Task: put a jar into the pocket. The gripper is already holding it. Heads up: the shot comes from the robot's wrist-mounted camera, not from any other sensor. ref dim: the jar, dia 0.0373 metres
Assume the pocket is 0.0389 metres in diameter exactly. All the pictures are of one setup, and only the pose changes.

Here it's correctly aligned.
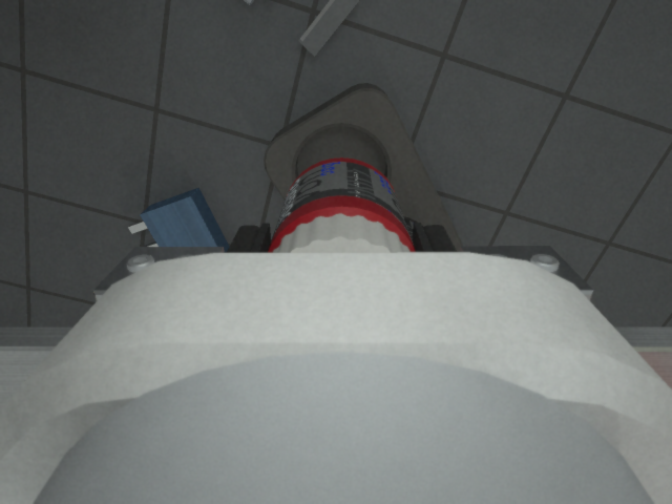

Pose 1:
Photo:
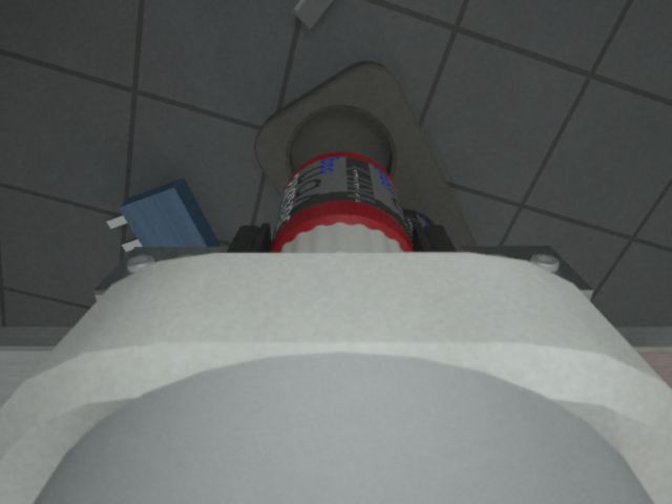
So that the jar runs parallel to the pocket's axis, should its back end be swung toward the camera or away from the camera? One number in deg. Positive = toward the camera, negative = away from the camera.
3.8
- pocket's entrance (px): [340, 162]
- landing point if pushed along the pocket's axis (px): [340, 179]

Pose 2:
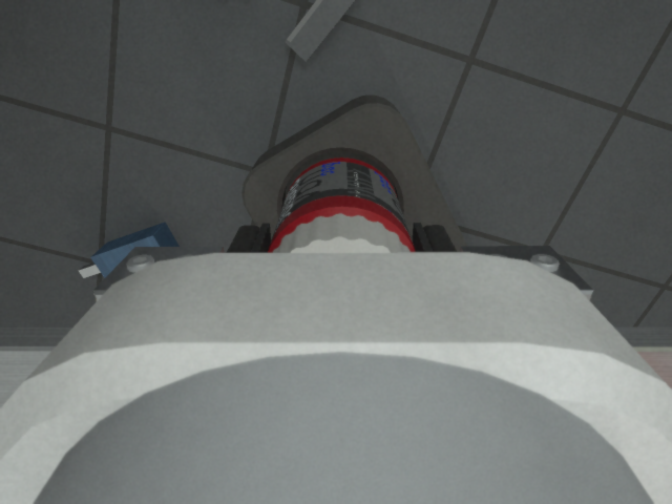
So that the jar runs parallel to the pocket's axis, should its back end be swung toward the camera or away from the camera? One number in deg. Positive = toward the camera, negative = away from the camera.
-0.1
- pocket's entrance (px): [340, 211]
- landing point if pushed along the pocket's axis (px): [341, 211]

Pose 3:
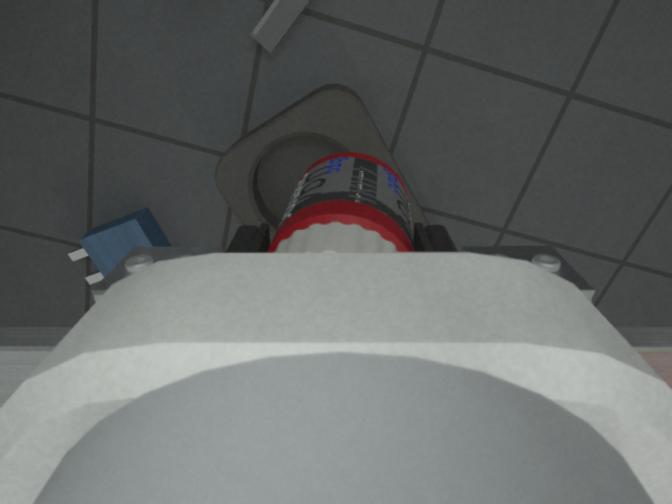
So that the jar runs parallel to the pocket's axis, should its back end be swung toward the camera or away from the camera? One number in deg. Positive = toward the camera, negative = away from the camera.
5.0
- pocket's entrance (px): [306, 191]
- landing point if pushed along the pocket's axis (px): [350, 192]

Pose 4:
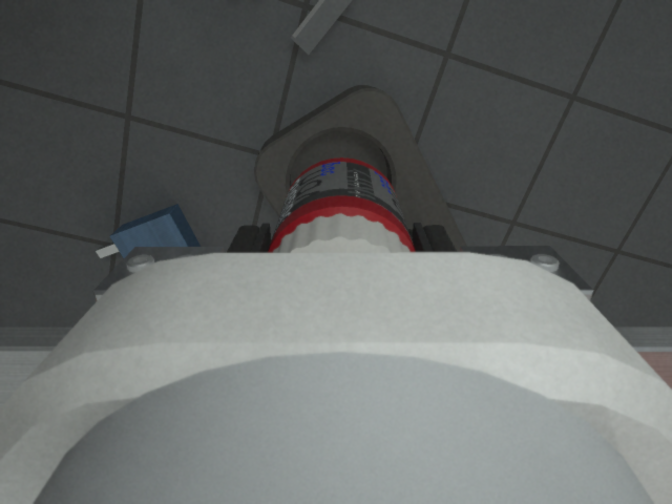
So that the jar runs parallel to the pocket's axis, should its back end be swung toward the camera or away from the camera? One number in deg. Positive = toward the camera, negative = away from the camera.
1.3
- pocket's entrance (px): [341, 184]
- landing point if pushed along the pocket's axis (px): [336, 192]

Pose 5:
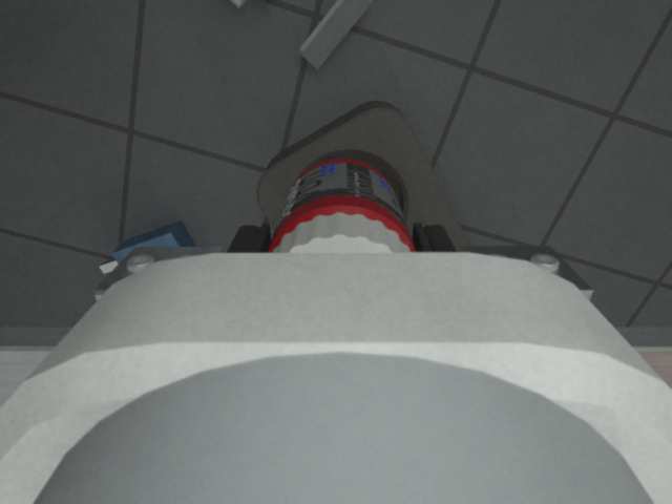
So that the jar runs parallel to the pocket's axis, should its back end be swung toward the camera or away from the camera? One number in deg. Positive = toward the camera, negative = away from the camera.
0.0
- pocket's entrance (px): [349, 209]
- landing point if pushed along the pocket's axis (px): [341, 204]
